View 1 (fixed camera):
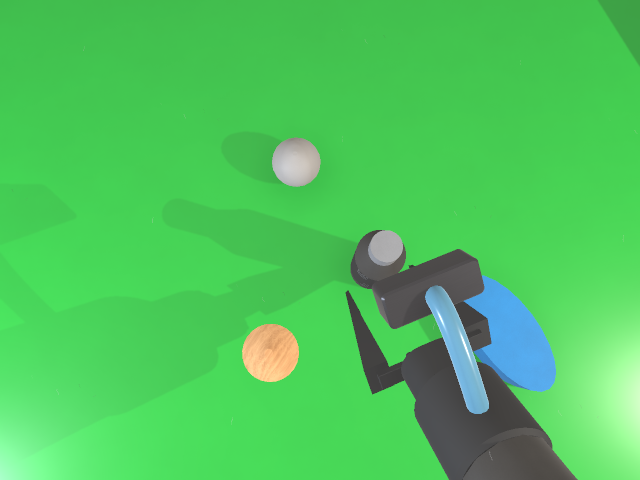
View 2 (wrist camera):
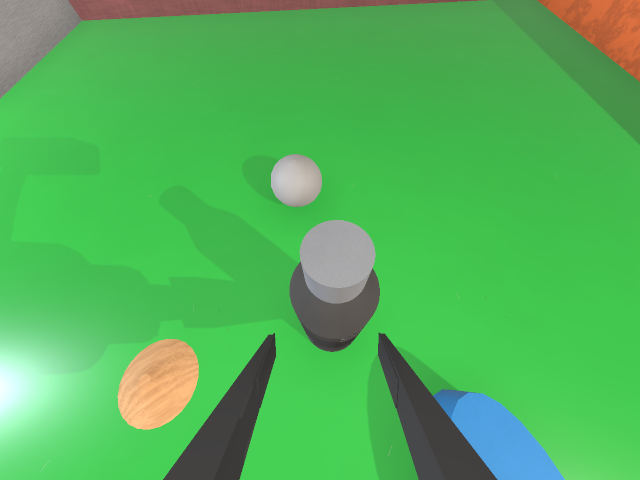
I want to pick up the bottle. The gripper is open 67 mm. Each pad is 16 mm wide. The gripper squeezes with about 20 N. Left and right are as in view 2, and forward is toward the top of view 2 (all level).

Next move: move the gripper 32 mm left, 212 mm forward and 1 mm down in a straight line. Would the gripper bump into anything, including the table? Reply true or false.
true
